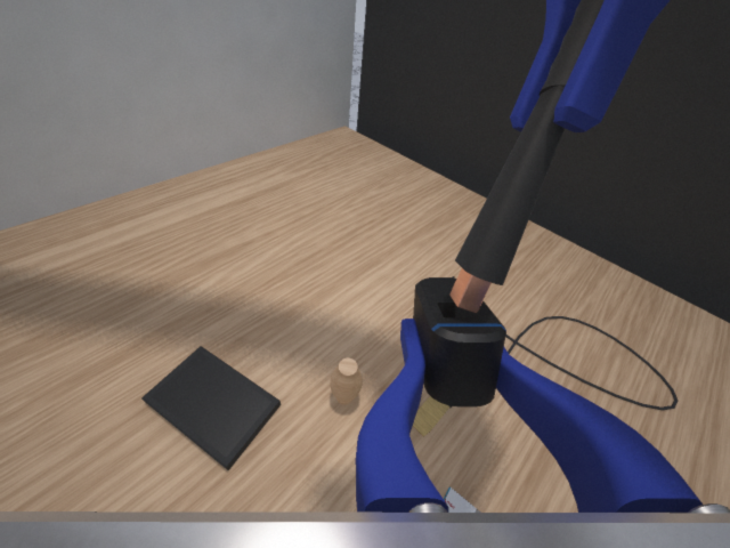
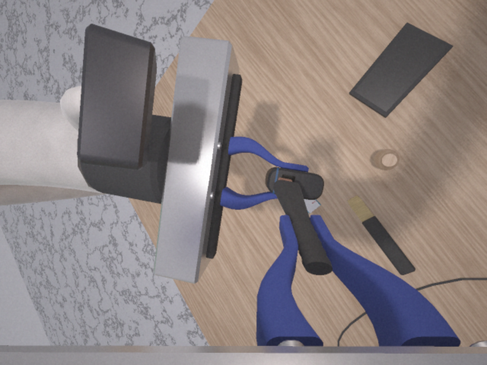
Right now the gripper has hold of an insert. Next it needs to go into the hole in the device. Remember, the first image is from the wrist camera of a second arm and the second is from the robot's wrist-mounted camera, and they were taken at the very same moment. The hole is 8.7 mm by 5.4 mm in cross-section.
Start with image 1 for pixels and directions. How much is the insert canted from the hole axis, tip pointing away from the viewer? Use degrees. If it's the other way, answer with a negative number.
-10

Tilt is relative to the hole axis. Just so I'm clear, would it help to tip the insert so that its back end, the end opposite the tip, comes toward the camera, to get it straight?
Yes

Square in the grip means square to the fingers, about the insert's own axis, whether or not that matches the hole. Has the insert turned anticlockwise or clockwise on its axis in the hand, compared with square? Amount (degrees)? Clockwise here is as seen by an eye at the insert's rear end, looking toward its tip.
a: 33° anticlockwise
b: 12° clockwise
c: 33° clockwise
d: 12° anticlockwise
b

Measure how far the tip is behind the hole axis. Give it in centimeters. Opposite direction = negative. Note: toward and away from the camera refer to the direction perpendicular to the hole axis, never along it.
-0.21

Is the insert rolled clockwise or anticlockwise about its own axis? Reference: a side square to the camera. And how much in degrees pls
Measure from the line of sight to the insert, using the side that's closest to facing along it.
anticlockwise, 22°

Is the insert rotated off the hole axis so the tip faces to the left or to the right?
left

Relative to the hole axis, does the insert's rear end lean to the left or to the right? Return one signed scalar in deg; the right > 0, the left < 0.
16

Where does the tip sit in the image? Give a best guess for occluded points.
[462, 303]

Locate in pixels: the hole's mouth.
[450, 309]

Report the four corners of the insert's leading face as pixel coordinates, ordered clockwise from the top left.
[449, 295], [467, 301], [476, 313], [457, 306]

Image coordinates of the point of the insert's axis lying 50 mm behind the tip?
[563, 83]

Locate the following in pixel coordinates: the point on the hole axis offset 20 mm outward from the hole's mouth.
[459, 233]

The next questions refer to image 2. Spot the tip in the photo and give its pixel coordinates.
[284, 181]

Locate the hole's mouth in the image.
[288, 179]

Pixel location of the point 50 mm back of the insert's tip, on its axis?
[303, 230]

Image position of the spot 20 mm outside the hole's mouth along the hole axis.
[294, 182]

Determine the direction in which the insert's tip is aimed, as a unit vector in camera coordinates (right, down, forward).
[0.01, -0.43, 0.90]

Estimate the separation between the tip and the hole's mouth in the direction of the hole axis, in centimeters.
0.31 cm

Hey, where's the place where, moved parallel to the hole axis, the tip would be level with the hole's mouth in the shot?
[283, 181]

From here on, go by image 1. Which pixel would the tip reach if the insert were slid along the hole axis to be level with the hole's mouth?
[461, 315]
